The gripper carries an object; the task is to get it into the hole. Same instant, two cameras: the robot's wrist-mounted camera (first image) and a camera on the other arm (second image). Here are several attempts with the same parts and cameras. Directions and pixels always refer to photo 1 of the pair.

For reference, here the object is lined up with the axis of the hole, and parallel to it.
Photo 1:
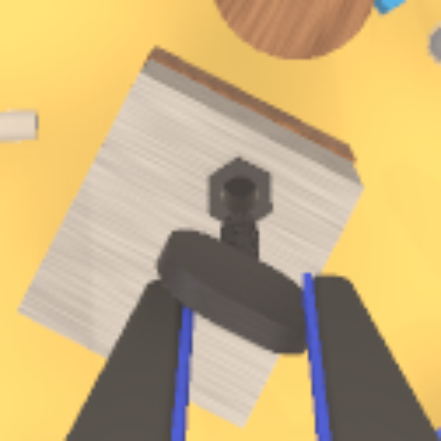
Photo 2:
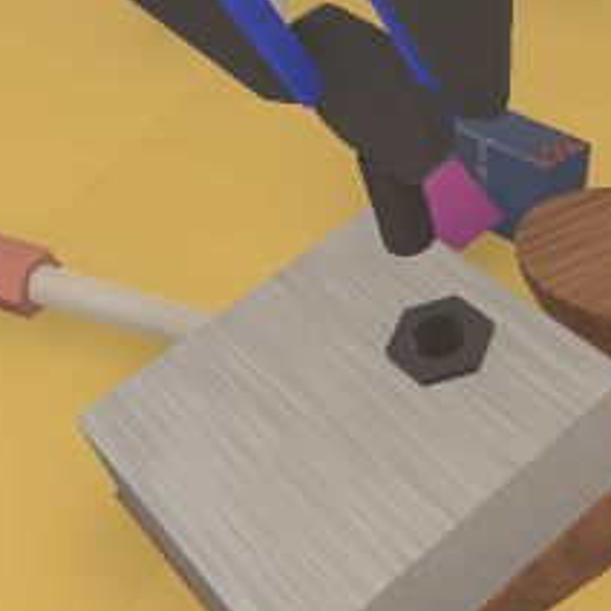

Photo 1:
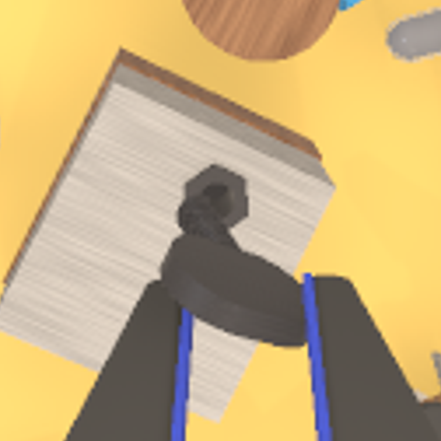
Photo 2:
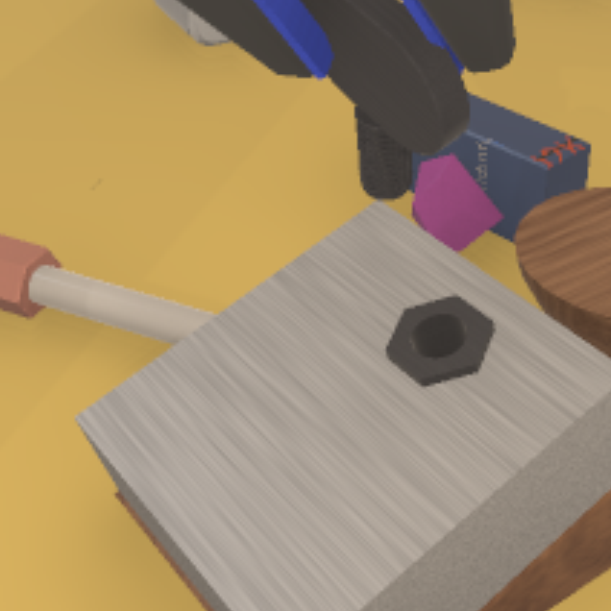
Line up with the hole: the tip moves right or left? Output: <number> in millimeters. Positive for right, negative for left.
5.3

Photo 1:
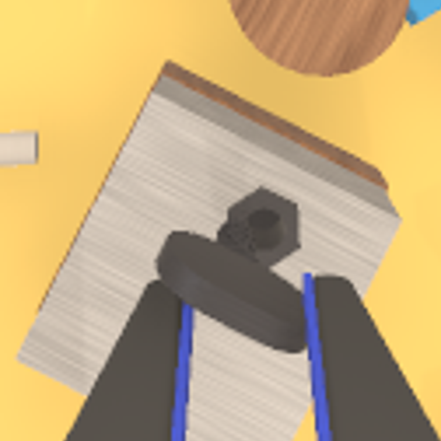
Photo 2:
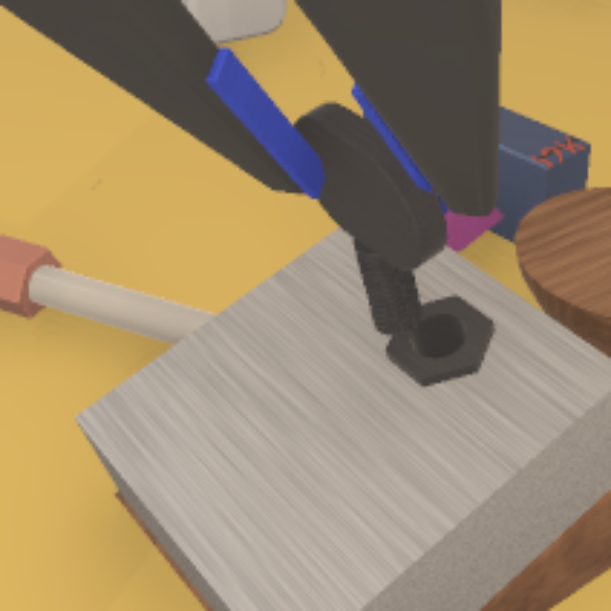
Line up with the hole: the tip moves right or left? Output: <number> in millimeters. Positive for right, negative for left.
6.2

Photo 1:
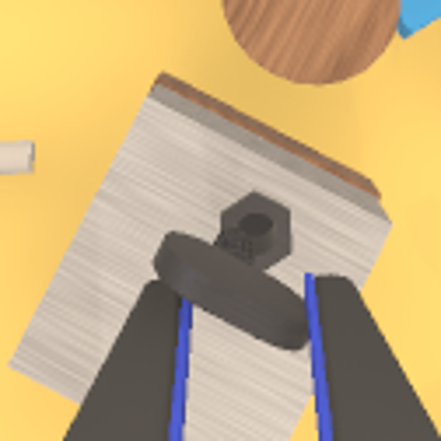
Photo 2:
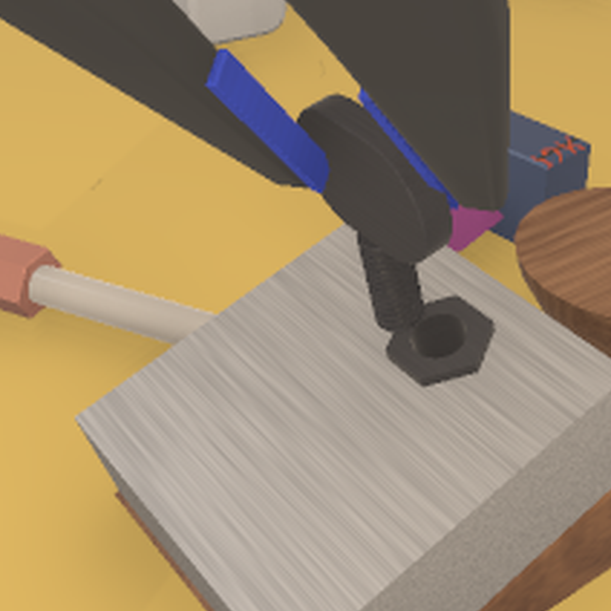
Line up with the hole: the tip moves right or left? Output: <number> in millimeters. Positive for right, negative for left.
5.1

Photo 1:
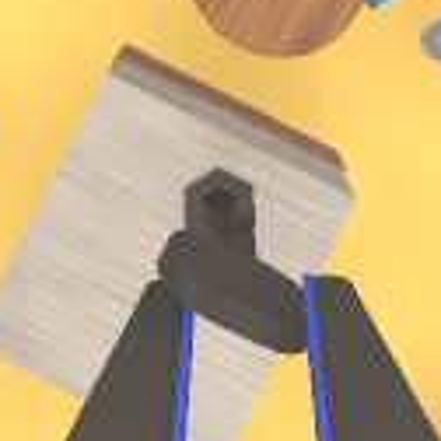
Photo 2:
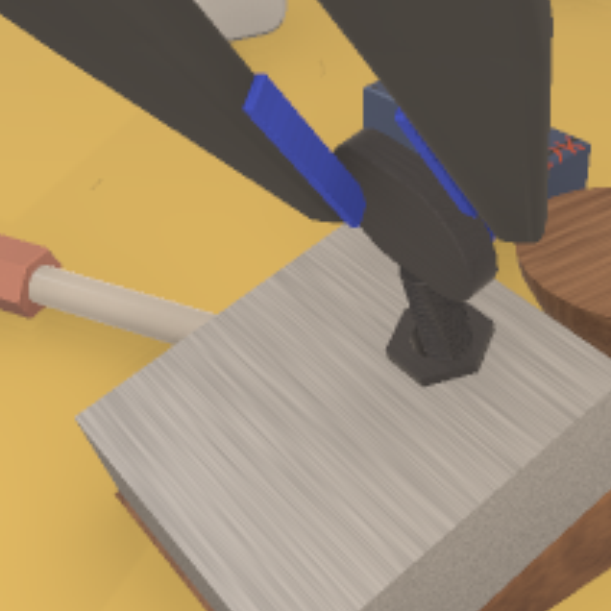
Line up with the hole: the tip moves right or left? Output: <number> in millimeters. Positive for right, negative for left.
-3.2
